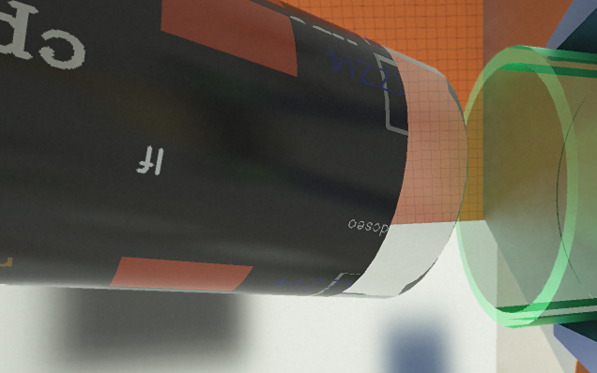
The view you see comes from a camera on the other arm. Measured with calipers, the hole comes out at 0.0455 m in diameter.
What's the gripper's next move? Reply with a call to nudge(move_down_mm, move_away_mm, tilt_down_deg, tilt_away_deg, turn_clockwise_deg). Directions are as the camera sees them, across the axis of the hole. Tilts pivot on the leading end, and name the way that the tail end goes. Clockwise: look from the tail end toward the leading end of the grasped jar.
nudge(1.4, -7.0, 10, 21, 0)

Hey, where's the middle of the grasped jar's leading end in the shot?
(396, 183)

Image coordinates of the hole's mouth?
(499, 191)

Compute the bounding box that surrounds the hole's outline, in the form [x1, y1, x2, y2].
[457, 63, 567, 312]

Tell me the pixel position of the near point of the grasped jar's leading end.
(464, 191)

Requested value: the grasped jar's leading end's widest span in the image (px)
212 px

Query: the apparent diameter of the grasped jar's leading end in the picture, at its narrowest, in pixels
118 px

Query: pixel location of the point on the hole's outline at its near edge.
(567, 192)

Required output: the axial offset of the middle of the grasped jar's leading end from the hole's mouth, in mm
18 mm

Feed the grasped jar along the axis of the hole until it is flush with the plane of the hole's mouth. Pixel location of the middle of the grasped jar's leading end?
(484, 184)

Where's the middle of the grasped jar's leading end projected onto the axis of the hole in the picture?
(405, 191)
